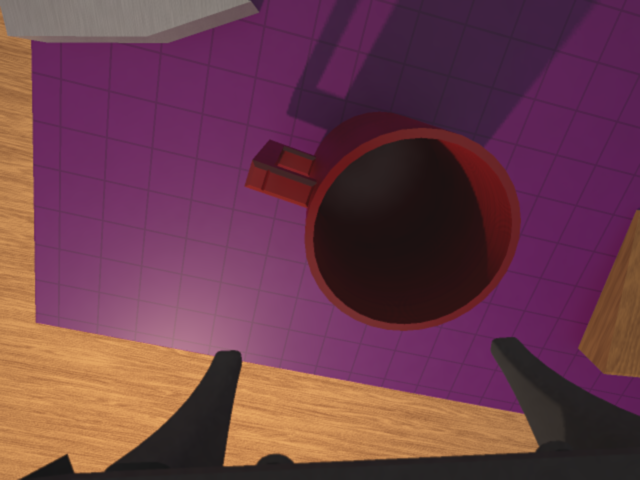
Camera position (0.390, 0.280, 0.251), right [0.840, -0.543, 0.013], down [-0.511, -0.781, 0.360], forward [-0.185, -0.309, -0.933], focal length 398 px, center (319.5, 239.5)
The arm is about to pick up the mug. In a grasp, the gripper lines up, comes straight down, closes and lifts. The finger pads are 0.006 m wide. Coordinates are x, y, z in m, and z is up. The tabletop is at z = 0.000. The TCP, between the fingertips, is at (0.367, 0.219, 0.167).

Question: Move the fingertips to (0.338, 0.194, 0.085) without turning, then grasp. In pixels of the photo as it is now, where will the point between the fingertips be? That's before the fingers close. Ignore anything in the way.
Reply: (320, 310)

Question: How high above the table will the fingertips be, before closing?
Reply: 0.085 m

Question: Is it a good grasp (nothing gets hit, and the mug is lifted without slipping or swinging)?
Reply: No.

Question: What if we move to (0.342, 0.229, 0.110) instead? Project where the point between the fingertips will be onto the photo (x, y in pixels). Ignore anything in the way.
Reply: (283, 274)

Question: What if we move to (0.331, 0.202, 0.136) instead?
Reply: (293, 378)

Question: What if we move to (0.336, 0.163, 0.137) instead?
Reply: (361, 441)

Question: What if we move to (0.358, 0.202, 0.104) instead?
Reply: (350, 297)
